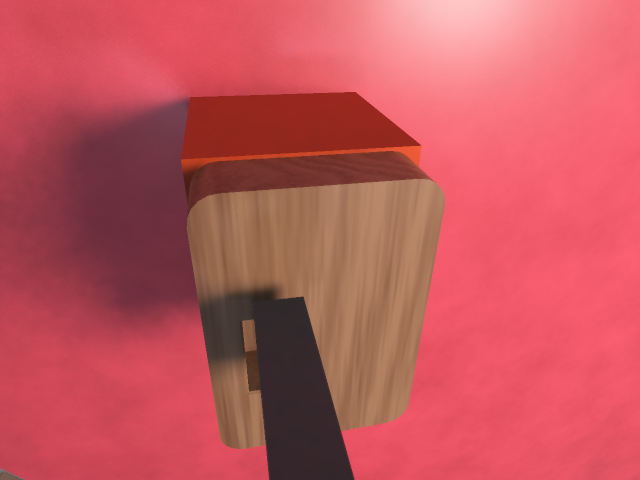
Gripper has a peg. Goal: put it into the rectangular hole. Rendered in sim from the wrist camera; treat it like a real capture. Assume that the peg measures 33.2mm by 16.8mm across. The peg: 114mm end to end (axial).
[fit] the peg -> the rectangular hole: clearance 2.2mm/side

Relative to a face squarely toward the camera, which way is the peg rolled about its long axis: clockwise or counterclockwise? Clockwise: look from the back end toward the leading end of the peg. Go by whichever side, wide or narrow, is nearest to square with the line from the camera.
Clockwise
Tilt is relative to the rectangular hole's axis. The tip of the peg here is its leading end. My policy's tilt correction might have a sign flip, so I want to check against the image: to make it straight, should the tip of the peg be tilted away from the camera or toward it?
The tip should be tilted toward the camera.
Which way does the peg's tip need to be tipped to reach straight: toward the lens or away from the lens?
Toward the lens, by 4°.
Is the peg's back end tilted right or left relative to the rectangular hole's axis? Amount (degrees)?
Left, 1°
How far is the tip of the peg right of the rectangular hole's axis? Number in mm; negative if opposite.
3.6
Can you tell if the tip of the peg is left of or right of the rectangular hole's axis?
Right
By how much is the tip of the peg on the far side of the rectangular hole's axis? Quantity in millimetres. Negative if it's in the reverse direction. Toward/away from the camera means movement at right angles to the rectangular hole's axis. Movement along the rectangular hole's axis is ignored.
-17.7
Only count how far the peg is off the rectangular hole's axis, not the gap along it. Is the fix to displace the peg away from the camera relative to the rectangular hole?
Yes
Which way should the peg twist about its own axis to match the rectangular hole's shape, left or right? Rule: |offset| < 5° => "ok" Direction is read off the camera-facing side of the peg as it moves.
ok
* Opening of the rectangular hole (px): [273, 356]
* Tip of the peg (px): [280, 338]
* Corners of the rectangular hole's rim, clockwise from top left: [242, 322], [300, 315], [300, 385], [249, 393]
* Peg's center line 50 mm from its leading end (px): [302, 469]
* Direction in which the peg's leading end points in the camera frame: [-0.19, -0.45, 0.87]
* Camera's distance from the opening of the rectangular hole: 17.6 cm
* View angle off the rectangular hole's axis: 46°
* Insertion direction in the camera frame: [-0.21, -0.51, 0.84]
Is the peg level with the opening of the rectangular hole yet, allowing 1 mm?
No
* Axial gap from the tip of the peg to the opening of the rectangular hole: 10.0 mm
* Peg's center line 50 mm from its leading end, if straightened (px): [307, 476]
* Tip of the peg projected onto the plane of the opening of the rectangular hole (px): [276, 319]
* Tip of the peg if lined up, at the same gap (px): [277, 375]
